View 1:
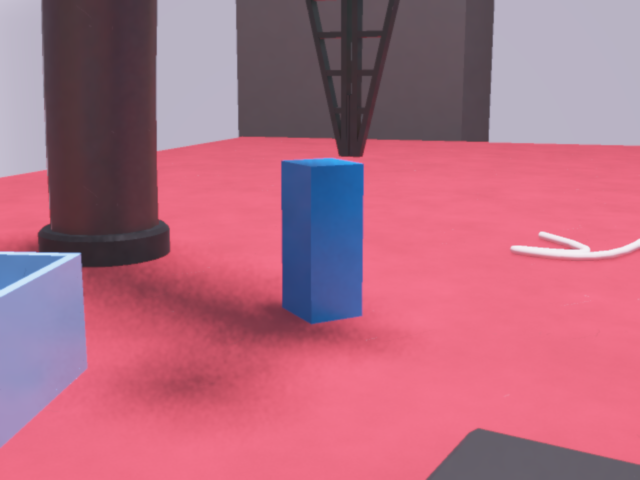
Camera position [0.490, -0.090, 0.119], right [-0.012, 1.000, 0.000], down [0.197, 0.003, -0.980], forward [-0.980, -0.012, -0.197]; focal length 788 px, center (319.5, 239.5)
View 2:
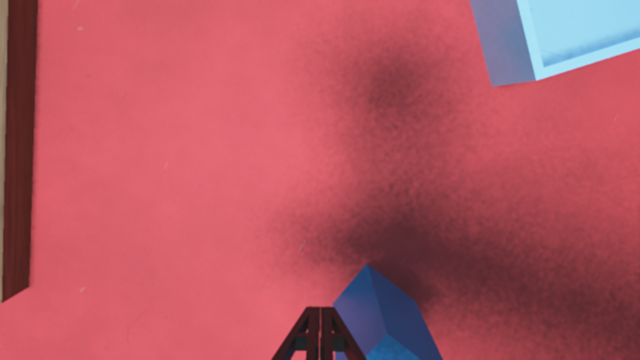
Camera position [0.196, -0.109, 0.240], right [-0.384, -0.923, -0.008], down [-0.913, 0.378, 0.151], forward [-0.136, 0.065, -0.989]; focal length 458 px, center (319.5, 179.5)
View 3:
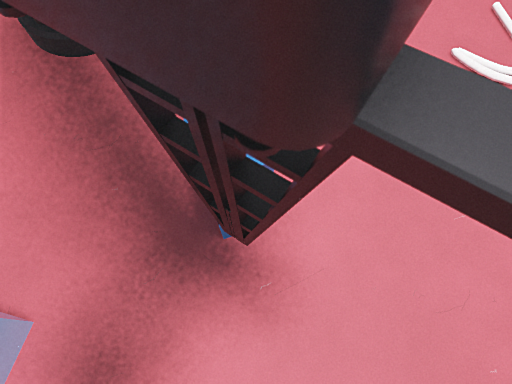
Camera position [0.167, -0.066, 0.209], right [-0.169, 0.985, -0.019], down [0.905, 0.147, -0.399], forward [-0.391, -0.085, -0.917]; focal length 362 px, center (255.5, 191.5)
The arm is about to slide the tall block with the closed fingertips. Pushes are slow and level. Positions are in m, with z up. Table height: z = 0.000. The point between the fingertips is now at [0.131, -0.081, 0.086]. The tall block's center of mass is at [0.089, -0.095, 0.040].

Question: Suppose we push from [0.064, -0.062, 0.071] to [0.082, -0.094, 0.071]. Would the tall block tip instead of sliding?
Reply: Yes
